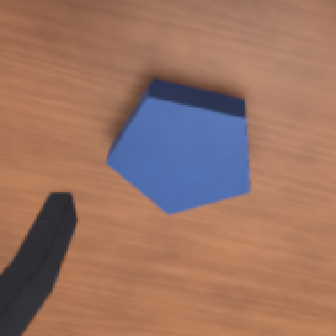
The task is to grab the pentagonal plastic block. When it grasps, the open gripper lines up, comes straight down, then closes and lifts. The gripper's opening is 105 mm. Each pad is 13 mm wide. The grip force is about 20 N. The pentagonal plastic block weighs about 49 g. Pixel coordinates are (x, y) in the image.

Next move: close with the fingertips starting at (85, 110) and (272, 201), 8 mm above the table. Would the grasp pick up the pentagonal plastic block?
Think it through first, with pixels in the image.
Way in: clear.
The fingers overlap it by 9 mm from their tips.
Width at the pads: 67 mm
Once gripped, the pads press on it head-on.
Weight: about 49 g
Center of mass: (185, 149), 6 mm horizontally from the middle of where it's gripped
The pads can hold that.
Answer: Yes
